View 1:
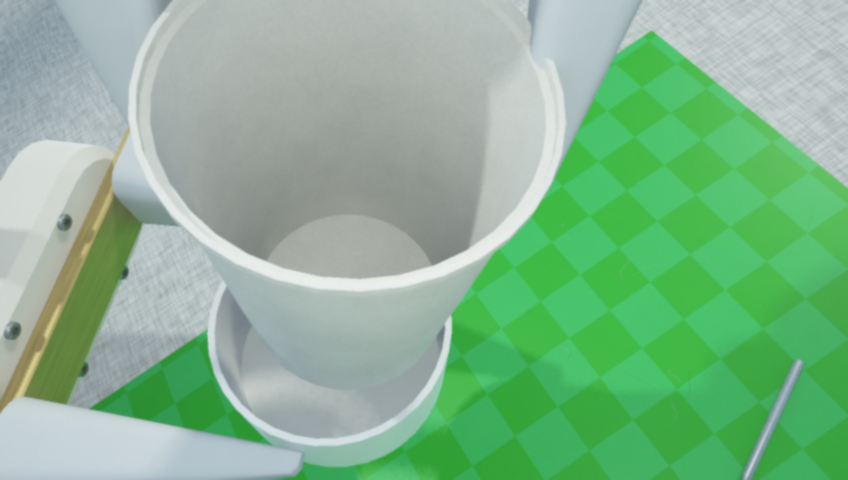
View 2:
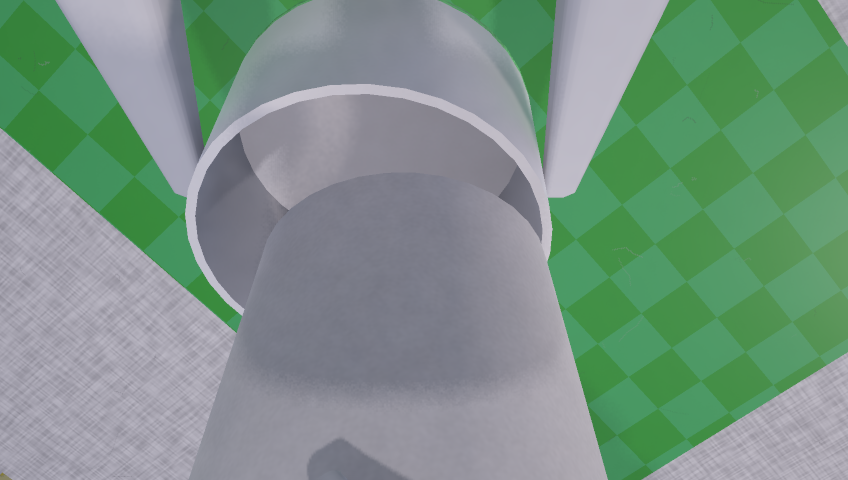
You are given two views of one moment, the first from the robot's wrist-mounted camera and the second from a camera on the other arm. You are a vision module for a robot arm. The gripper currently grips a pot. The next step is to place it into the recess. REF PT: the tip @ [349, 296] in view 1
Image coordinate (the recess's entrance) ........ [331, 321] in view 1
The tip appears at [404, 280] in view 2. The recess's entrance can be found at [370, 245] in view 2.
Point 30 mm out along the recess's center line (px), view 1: [318, 278]
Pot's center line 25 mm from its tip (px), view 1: [350, 257]
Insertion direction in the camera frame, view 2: [0.01, -0.66, 0.75]
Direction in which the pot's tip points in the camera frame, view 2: [-0.01, -0.72, 0.70]
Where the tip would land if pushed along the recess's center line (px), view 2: [405, 261]
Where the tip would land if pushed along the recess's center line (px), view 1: [350, 302]

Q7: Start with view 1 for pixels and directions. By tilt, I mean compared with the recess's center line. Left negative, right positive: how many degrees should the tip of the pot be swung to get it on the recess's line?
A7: 4°

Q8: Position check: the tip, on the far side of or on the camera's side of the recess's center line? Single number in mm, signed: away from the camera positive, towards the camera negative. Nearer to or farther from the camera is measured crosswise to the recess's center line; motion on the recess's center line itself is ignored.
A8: 3.9

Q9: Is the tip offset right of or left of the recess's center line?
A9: Right

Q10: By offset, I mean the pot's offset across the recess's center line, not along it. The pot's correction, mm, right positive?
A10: -6.1 mm

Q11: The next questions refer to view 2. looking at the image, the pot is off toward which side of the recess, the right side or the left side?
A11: the right side
